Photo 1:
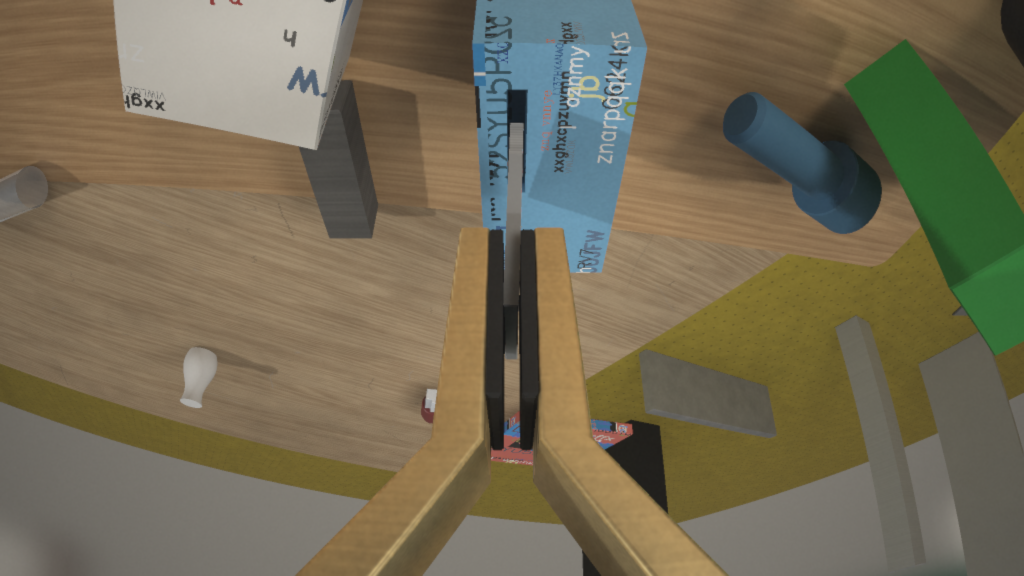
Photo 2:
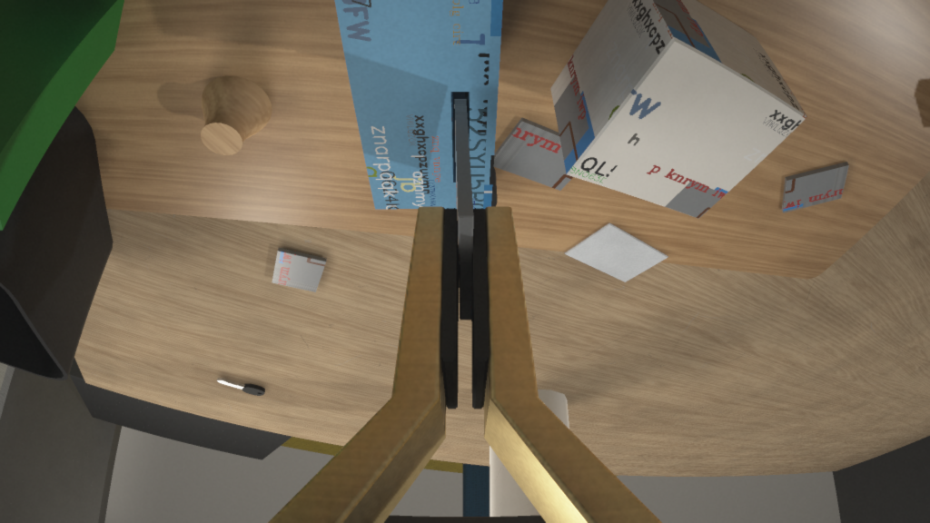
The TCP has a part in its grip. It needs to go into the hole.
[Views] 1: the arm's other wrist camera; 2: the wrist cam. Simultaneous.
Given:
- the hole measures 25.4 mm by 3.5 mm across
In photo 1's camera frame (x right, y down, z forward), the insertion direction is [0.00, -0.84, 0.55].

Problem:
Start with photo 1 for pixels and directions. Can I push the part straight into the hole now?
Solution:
Not yet. Swing the part's tail end 9° nearer to the camera, pivoting on its leading end. Move the part 1.2 mm nearer to the camera. Then guide it straight in.
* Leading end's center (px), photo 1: [516, 166]
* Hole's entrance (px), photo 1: [516, 145]
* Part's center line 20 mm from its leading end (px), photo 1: [513, 266]
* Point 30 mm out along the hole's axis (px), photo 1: [517, 282]
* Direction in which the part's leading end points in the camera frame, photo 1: [0.03, -0.91, 0.41]
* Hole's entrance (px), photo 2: [460, 140]
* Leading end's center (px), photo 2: [460, 151]
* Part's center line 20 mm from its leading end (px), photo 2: [463, 220]
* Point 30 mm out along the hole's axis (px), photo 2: [459, 264]
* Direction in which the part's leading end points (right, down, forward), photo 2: [-0.03, -0.74, 0.67]
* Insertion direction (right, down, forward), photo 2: [0.00, -0.83, 0.55]
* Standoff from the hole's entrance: 4.3 mm
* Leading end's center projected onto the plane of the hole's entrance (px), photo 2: [460, 136]
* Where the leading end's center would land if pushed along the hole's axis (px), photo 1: [516, 149]

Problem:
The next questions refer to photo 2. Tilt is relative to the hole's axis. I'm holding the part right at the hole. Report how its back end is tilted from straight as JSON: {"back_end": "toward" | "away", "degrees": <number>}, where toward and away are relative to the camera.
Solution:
{"back_end": "toward", "degrees": 9}

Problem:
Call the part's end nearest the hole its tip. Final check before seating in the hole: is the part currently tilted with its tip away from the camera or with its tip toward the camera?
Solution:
It is tilted with its tip 9° away from the camera.

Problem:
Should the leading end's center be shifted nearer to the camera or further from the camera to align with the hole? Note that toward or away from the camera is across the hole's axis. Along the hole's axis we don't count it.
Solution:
Further
